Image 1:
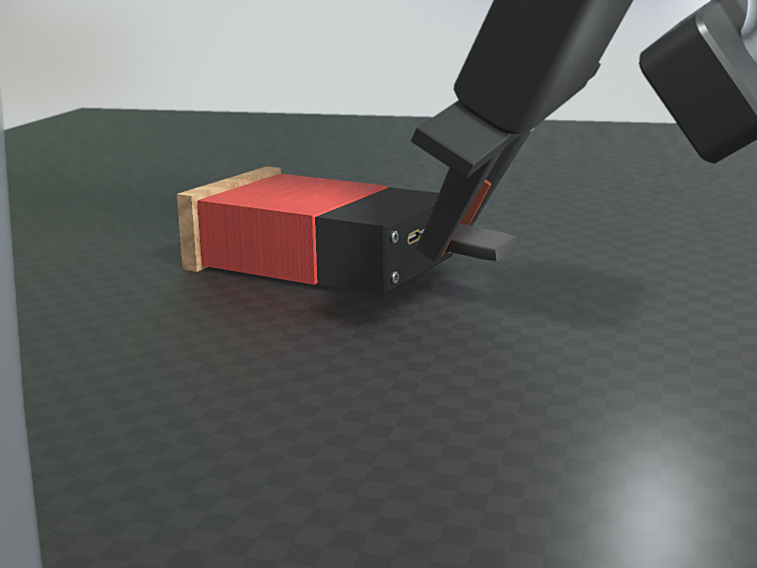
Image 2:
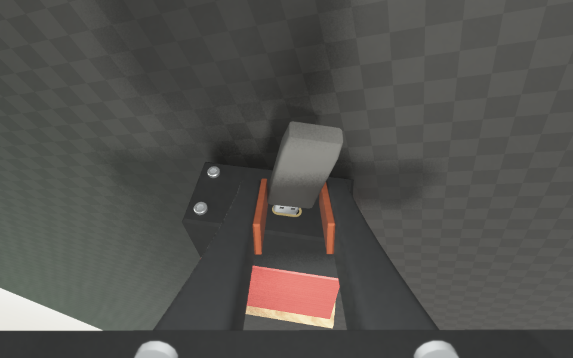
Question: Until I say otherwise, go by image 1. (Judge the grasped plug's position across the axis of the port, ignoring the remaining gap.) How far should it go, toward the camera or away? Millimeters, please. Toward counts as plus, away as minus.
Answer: -0.9 mm
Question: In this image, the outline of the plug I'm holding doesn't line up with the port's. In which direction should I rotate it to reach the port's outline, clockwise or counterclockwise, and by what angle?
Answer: Clockwise, 9°.
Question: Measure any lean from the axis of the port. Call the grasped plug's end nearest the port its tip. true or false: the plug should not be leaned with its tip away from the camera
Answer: true
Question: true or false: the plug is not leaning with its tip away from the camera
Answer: false
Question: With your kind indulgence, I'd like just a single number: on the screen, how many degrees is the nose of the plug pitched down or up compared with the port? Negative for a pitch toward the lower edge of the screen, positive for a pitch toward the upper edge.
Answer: +4°
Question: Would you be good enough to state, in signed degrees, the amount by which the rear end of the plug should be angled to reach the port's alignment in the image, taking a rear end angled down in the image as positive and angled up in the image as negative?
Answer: -4°
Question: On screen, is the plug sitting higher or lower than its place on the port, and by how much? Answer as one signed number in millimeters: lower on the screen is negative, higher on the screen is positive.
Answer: +2.8 mm
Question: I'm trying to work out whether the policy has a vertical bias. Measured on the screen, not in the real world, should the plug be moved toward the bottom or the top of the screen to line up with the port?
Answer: Bottom
